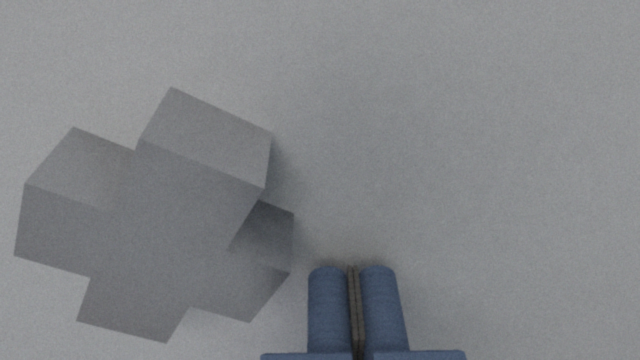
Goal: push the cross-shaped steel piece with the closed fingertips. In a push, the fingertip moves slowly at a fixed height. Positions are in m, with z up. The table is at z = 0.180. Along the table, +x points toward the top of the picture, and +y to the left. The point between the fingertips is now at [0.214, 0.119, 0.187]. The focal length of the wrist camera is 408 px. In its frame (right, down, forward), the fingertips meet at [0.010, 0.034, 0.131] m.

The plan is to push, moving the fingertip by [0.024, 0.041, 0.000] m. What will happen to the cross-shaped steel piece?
It slides along with almost no turn.
